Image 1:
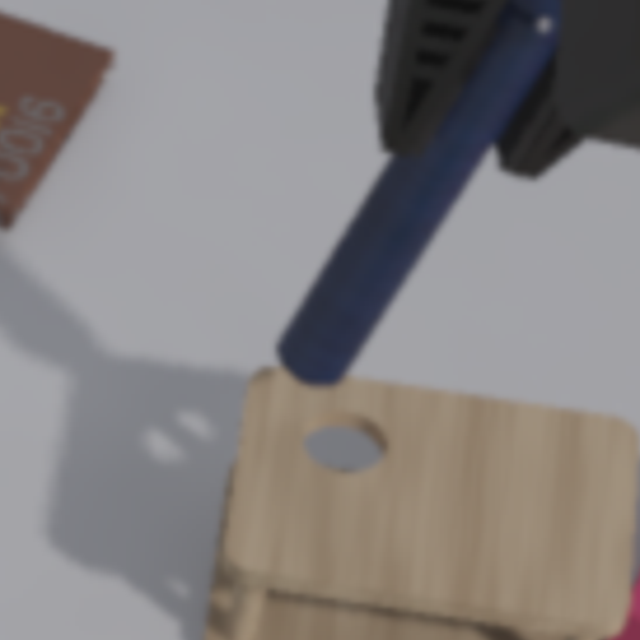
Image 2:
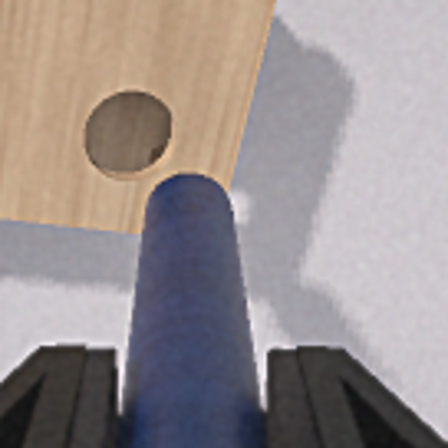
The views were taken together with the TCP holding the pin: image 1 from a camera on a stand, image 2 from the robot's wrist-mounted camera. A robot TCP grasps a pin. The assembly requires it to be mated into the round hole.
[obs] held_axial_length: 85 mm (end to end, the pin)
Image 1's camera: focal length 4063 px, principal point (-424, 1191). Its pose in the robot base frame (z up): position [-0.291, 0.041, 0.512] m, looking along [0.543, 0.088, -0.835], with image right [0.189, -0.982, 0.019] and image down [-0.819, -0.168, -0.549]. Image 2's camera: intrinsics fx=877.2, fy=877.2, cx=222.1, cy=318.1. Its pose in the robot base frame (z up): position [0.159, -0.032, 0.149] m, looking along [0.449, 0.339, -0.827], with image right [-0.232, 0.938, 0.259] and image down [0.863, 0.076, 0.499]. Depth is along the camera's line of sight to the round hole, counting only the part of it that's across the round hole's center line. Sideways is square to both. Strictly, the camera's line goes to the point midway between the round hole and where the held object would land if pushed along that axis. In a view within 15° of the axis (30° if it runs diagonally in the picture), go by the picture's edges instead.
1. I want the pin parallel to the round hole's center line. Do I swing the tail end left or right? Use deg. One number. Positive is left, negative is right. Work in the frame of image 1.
13.7
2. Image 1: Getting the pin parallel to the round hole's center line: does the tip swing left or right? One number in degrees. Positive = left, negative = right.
-13.7
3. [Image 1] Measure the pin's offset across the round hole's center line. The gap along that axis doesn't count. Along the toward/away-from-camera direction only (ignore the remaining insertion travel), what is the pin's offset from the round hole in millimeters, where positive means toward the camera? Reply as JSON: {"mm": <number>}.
{"mm": -6.0}
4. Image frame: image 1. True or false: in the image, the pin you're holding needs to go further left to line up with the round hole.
False
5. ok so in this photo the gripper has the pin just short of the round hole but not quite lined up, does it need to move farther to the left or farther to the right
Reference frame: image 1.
farther to the right
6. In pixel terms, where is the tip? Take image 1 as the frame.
(309, 361)
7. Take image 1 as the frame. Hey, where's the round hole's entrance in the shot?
(344, 441)
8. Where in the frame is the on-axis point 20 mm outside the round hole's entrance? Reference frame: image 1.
(366, 354)
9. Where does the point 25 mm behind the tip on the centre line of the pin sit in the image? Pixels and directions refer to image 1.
(372, 261)
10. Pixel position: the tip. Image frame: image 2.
(188, 213)
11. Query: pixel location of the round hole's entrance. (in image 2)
(131, 137)
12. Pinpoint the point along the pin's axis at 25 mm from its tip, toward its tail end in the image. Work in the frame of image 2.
(189, 282)
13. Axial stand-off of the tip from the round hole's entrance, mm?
10.0 mm
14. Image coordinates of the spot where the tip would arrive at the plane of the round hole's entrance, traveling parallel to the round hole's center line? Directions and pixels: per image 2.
(174, 187)
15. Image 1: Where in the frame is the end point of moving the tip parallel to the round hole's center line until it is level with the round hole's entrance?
(299, 405)
